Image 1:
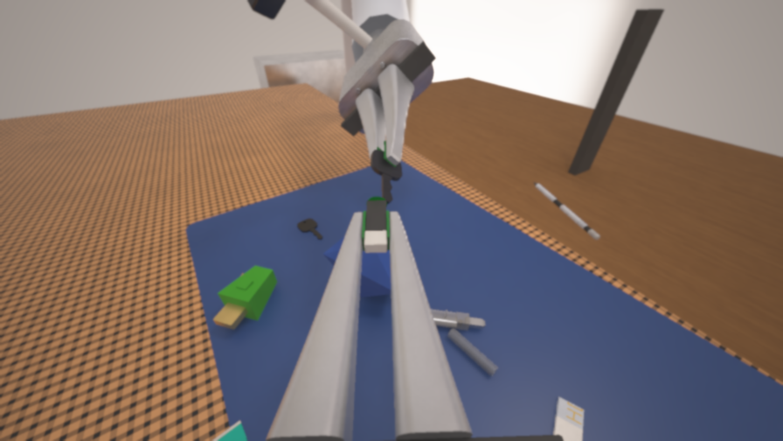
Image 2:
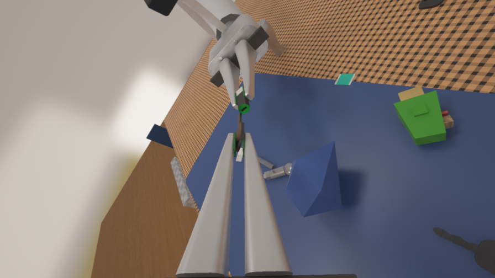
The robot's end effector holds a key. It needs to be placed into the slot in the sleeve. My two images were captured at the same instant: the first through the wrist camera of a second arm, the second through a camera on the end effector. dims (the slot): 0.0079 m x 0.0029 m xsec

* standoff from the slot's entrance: 2 mm
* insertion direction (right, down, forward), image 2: [-0.10, -0.73, 0.67]
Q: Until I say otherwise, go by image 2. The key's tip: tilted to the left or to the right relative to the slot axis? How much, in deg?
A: 4 degrees right
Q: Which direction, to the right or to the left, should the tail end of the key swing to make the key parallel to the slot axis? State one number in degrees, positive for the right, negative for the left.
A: 4
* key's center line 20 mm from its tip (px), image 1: (386, 182)
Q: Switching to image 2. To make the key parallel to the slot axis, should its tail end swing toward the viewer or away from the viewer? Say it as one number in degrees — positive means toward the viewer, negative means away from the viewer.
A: -6
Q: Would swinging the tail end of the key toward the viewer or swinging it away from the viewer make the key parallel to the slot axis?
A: away
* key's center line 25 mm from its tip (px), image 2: (239, 128)
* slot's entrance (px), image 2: (244, 108)
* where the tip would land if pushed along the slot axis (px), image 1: (387, 204)
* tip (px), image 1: (387, 202)
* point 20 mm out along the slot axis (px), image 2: (245, 120)
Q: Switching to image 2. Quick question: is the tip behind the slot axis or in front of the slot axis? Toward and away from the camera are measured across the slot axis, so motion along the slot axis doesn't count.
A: behind
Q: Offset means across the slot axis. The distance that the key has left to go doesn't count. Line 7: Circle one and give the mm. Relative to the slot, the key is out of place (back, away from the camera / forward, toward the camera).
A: Back, away from the camera, 5 mm
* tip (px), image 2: (240, 114)
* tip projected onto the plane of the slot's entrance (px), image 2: (239, 112)
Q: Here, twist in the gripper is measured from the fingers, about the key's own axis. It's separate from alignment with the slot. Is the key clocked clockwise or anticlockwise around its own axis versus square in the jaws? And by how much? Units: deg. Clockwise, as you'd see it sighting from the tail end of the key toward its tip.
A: 17 degrees clockwise
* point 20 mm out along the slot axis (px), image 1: (377, 186)
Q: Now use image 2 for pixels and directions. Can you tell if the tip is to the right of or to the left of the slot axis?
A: left
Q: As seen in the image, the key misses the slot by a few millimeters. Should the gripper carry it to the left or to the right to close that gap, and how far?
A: To the right, 5 mm
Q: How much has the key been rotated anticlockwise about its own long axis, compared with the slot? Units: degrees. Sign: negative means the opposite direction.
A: 30
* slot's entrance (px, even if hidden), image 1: (376, 204)
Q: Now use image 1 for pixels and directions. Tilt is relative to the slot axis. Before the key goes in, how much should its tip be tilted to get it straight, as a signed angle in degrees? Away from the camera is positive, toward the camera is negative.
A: -7°
